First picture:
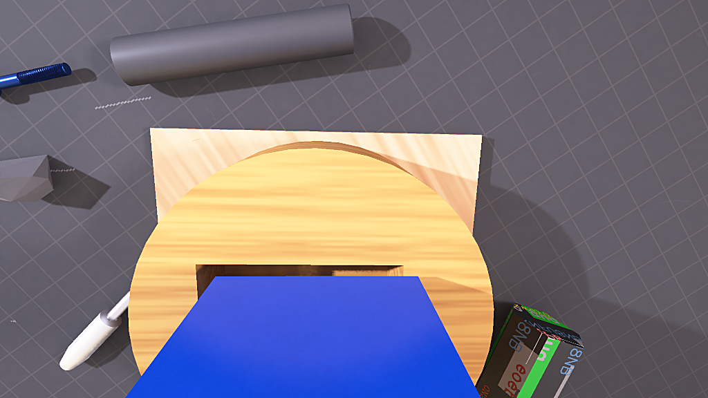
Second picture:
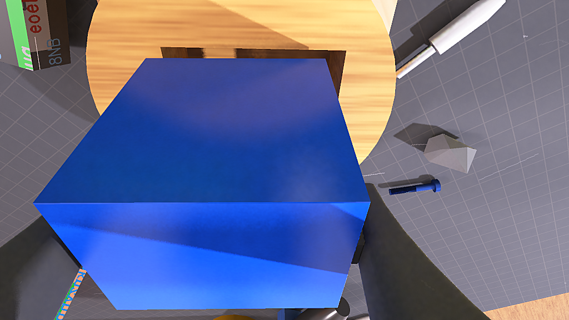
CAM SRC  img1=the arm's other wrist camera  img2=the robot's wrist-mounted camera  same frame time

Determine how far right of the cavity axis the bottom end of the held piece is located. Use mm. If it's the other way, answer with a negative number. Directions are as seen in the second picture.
-4.9

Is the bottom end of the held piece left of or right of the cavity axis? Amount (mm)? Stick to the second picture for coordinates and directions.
4.9 mm left

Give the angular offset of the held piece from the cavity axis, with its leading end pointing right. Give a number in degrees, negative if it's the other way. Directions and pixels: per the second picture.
-1

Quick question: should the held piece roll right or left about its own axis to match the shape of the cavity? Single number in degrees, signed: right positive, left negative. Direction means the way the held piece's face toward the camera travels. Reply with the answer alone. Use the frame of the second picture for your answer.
1

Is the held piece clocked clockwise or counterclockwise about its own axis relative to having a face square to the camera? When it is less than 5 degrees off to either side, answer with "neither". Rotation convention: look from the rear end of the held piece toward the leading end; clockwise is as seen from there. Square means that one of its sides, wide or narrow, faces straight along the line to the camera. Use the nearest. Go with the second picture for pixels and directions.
counterclockwise
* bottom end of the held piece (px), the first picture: [318, 341]
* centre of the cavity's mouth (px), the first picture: [301, 334]
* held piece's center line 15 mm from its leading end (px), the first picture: [315, 377]
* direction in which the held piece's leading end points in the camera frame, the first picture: [-0.03, -0.21, 0.98]
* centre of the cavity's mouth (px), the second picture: [255, 108]
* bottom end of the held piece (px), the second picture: [240, 113]
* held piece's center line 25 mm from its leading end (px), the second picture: [233, 161]
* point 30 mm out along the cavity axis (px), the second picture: [250, 164]
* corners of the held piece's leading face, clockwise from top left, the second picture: [145, 57], [325, 58], [314, 156], [174, 157]
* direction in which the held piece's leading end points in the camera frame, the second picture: [-0.01, -0.66, 0.75]
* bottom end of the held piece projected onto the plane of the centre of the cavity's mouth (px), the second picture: [241, 108]
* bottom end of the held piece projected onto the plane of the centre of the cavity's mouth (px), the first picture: [318, 334]
